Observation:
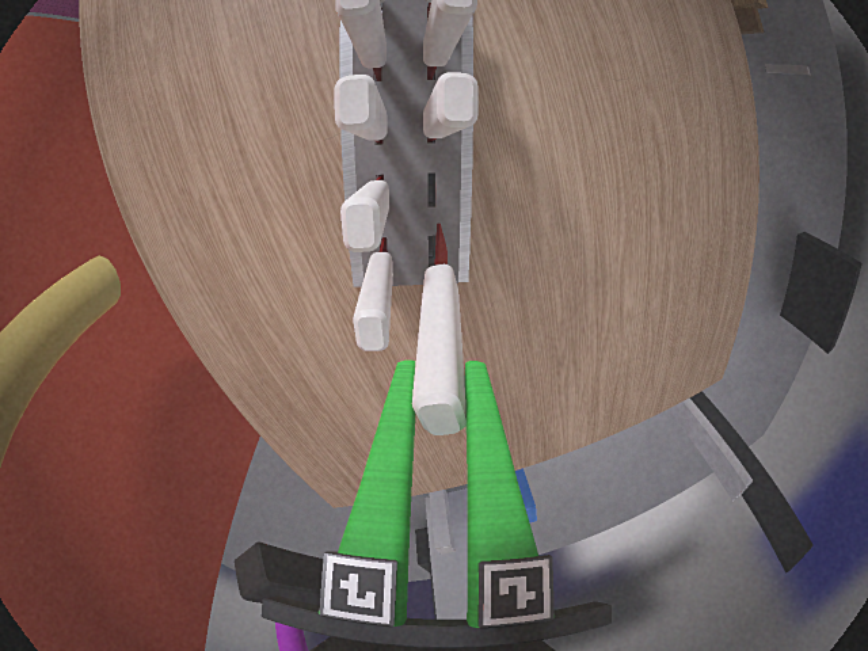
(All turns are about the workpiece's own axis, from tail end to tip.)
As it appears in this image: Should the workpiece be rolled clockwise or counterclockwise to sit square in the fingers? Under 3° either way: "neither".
clockwise
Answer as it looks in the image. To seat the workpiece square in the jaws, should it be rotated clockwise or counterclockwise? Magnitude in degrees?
14.7° clockwise
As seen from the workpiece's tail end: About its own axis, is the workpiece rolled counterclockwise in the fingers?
yes
